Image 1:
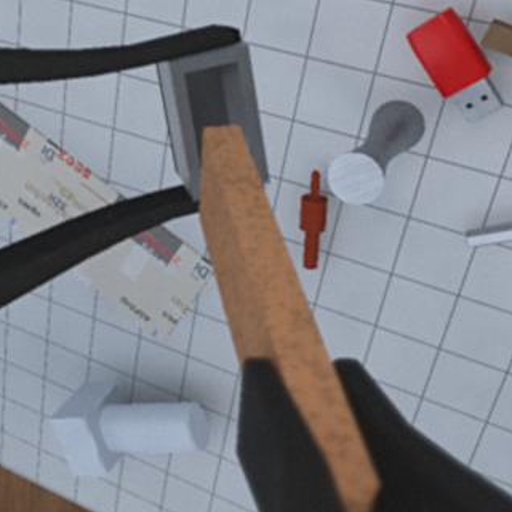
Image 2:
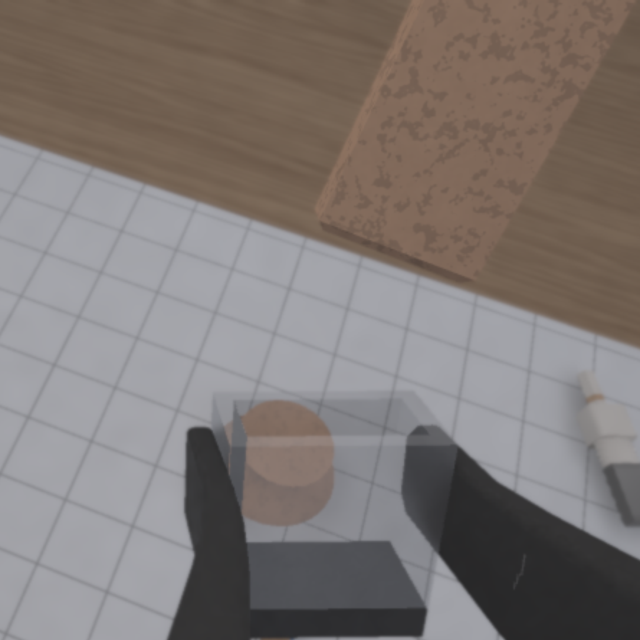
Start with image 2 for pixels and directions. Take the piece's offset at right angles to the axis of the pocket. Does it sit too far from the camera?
No.
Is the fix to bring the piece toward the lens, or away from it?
Away from the lens, 3.4 mm.
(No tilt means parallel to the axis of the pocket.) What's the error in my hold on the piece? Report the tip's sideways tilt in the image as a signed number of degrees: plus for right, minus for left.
-19°
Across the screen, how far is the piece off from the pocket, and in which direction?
4.1 mm to the right
